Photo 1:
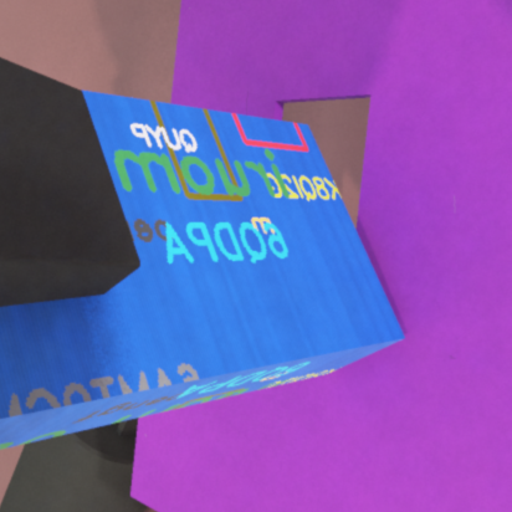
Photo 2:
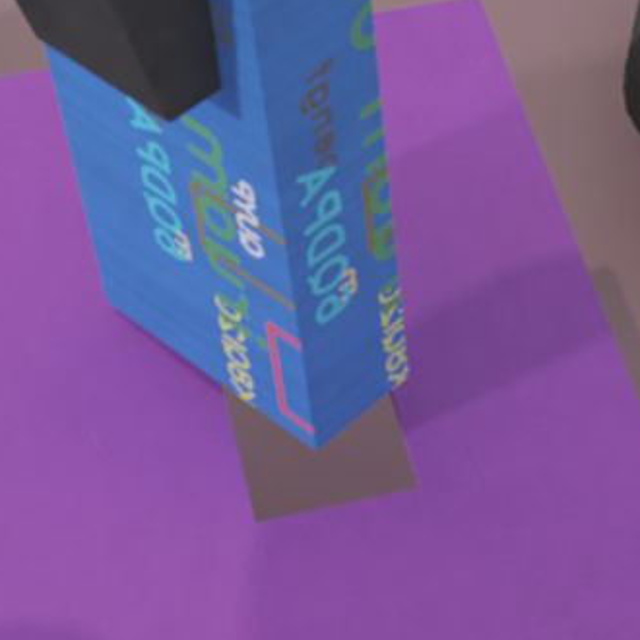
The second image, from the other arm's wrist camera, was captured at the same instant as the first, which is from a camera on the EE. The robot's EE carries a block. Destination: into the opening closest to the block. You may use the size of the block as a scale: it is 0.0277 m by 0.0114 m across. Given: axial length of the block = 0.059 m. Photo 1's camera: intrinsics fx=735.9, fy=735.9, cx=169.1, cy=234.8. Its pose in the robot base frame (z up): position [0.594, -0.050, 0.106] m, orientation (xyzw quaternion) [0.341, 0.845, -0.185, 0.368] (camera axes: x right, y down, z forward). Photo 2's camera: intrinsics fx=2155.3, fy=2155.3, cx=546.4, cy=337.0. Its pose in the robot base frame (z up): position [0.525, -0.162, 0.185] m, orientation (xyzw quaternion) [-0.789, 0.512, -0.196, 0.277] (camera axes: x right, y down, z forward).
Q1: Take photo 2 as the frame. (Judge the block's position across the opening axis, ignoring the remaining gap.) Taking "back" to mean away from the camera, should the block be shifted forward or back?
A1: forward
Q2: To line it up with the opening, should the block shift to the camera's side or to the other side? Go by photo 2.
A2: the camera's side
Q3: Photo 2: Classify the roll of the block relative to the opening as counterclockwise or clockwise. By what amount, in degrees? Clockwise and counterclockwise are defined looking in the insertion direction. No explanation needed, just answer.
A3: 32° counterclockwise
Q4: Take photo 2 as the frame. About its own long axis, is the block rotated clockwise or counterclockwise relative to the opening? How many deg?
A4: 32° counterclockwise
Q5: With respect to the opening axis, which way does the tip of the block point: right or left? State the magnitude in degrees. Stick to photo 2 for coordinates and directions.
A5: 2° right
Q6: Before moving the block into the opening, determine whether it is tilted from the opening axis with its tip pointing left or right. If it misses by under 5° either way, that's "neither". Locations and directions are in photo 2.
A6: neither
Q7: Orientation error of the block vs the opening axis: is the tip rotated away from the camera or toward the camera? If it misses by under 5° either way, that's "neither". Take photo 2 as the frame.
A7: neither
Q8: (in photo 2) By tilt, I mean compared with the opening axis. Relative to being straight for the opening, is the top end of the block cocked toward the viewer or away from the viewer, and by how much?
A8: Away from the viewer, 4°
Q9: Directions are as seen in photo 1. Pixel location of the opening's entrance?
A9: (307, 220)
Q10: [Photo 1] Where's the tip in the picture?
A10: (321, 247)
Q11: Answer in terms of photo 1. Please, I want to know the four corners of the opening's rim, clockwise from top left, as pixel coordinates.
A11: (275, 100), (370, 94), (342, 355), (251, 332)
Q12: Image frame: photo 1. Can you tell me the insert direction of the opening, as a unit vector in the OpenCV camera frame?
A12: [0.75, 0.06, 0.66]
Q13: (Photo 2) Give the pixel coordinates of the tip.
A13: (255, 344)
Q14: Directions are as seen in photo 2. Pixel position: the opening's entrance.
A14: (302, 370)
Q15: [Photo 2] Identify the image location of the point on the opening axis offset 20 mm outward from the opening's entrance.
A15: (287, 220)
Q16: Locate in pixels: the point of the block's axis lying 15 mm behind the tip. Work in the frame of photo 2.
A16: (235, 225)
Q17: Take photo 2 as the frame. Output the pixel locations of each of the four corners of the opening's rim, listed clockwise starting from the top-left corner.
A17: (192, 262), (343, 233), (421, 487), (255, 522)
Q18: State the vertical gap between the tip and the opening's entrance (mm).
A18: 1.1
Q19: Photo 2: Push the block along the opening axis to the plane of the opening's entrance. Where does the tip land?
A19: (256, 352)
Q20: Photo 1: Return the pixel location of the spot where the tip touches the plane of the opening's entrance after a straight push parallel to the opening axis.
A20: (327, 248)
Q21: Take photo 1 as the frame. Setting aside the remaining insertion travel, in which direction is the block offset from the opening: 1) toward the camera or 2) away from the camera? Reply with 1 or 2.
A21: 1
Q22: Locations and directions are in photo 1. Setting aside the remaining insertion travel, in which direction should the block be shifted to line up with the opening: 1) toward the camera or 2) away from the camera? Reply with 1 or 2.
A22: 2
